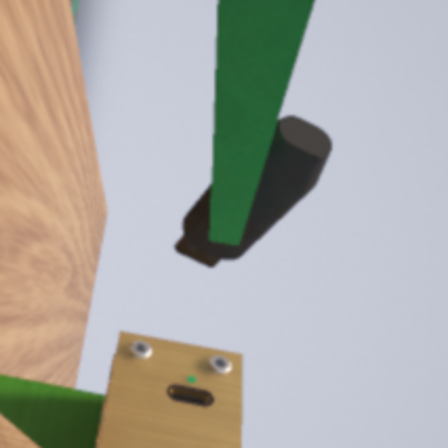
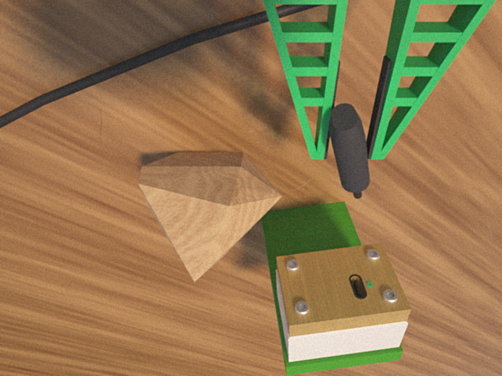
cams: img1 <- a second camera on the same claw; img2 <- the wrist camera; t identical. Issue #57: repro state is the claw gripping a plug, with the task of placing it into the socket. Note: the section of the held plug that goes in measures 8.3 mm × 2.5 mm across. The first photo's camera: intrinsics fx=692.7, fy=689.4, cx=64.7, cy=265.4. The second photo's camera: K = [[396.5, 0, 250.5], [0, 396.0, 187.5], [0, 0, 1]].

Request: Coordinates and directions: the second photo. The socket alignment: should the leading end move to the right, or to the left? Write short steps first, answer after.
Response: Leading end at [356, 187], socket at [357, 286]
Gap along the axis ≈ 43.2 mm
Pushed straight in, it lands at [344, 270]
Its miss has a component of 16.2 px to the left
Scale that way ≈ 2.81 px/mm
Offset = 16.2 / 2.81 = 5.8 mm
Answer: Right
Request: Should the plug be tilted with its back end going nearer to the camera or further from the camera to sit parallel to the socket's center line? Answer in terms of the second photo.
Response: Further
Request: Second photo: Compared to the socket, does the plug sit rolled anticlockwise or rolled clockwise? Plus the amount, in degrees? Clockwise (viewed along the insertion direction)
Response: 6° clockwise
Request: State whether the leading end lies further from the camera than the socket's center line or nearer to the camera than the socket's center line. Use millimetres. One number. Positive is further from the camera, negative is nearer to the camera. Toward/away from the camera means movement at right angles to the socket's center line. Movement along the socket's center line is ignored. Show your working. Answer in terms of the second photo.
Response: The second photo: leading end at [356, 187], socket at [357, 286]
The first photo: leading end at [194, 255], socket at [190, 395]
Let g be the gap along the axis, d the offset away from the second photo's camera, and s the offset to the right in the second photo
s ≈ -5.8 mm
In the second photo it looks 28.6 mm out along the axis: 0.56 g + 0.83 d + 0.03 s = 28.6
In the first photo it looks -6.8 mm across the axis (right is positive): -0.97 d + 0.22 s = -6.8
Solving: g = 42.9 mm, d = 5.7 mm
Answer: 5.7
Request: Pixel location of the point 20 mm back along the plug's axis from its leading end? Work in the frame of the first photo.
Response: [251, 194]
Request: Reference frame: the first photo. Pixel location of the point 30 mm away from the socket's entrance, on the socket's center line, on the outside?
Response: [220, 302]
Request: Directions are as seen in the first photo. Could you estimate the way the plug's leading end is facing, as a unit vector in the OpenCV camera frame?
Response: [-0.27, 0.45, 0.85]
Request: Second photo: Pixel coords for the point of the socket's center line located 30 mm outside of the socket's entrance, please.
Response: [368, 232]
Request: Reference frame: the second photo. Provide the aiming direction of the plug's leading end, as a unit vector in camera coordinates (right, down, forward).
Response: [0.30, 0.47, 0.83]
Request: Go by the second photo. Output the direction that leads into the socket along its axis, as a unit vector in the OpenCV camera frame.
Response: [0.08, 0.73, 0.68]
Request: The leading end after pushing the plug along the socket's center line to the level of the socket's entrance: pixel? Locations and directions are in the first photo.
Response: [155, 399]
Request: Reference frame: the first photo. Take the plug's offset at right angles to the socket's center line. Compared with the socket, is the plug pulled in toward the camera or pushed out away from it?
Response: Pulled in
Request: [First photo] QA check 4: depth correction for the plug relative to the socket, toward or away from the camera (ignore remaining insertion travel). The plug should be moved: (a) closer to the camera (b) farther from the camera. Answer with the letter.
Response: b
